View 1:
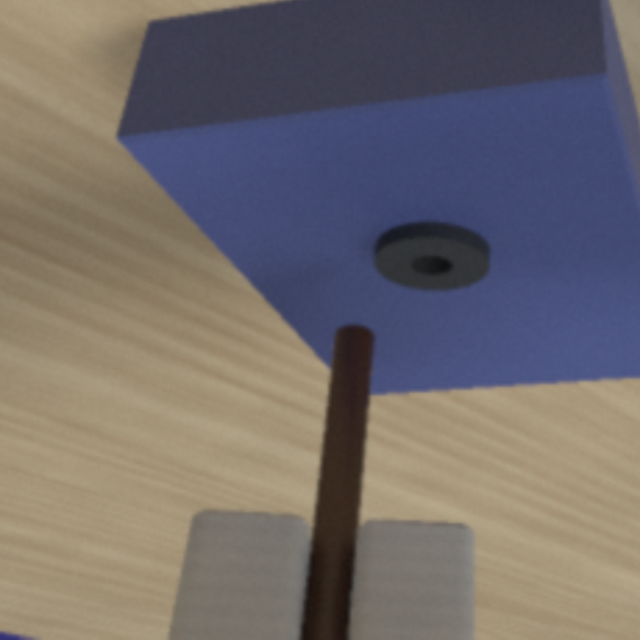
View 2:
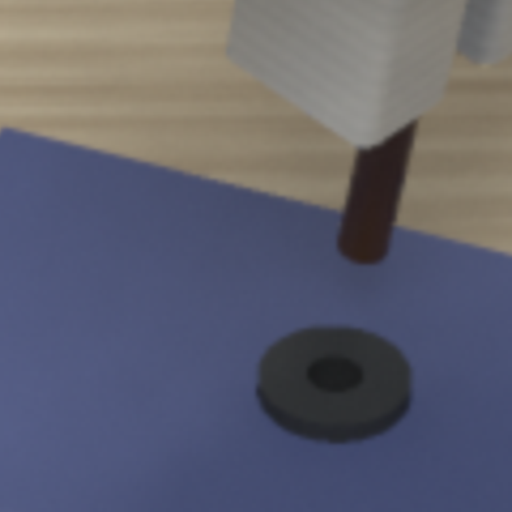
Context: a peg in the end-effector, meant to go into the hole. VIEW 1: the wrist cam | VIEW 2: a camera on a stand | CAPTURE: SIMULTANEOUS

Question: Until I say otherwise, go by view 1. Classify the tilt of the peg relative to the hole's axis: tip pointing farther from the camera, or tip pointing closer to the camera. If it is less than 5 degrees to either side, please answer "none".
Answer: farther
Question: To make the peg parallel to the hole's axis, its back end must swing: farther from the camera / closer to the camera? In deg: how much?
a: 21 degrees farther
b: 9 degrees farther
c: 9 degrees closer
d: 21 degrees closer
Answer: b
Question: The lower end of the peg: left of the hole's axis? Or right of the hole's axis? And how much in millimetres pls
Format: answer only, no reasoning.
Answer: left, 7.3 mm
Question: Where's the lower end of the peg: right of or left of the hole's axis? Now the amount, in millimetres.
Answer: left, 7.3 mm
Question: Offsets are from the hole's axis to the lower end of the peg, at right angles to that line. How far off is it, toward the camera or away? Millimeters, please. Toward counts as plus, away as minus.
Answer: -3.6 mm
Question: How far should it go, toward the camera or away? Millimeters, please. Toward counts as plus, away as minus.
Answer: +3.6 mm
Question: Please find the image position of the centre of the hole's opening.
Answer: [431, 265]
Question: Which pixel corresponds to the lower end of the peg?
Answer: [354, 335]
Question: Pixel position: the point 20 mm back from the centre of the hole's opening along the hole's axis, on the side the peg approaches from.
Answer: [421, 472]
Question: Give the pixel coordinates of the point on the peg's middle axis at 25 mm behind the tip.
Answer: [327, 608]
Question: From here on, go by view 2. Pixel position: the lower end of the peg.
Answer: [362, 246]
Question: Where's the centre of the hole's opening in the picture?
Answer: [335, 374]
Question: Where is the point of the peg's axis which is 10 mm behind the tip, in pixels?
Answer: [384, 149]
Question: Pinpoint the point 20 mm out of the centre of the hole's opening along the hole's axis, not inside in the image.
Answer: [345, 160]
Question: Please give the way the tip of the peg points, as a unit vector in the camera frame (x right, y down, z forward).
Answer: [-0.16, 0.66, 0.73]
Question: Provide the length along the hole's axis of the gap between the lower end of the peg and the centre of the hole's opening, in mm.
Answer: 6.3 mm
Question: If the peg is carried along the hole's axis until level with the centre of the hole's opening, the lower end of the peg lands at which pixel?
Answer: [359, 310]
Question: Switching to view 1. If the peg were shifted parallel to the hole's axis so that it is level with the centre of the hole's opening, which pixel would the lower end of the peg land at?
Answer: [360, 276]
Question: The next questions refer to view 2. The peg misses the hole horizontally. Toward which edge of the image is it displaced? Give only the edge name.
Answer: right
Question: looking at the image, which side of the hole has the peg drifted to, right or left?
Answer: right
